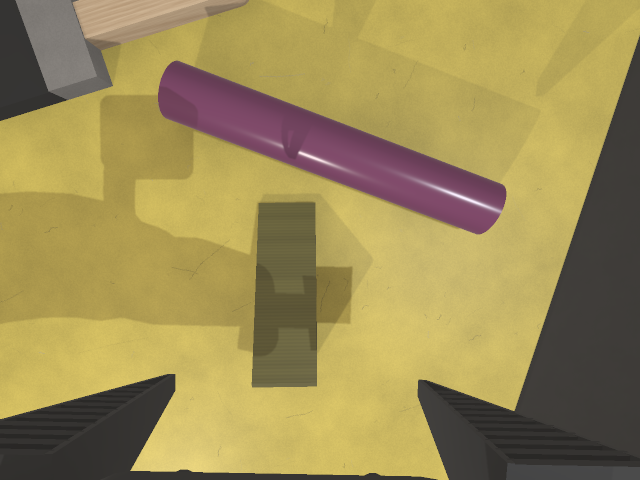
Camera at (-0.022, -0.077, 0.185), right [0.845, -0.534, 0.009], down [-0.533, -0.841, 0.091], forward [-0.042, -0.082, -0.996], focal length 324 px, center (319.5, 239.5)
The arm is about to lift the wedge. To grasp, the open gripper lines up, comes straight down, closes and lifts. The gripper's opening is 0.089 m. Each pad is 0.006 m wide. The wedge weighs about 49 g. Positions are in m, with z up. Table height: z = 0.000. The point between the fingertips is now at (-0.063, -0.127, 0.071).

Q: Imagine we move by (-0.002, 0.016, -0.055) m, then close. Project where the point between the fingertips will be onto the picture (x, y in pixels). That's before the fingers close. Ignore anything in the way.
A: (283, 306)

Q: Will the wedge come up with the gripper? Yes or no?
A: Yes

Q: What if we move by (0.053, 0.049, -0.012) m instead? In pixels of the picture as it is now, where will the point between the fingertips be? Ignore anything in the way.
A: (346, 195)
